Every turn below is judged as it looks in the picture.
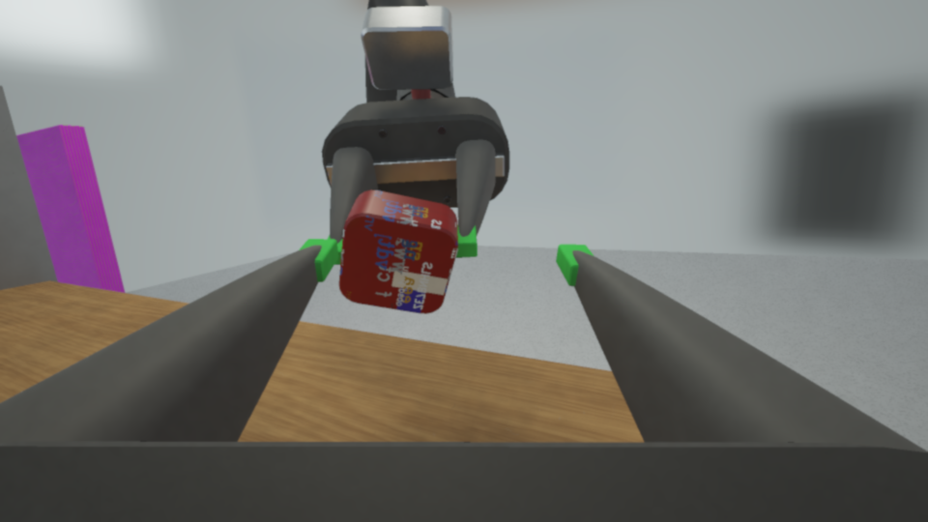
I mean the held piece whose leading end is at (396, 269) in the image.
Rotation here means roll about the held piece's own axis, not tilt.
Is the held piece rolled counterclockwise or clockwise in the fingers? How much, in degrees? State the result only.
Clockwise, 16 degrees
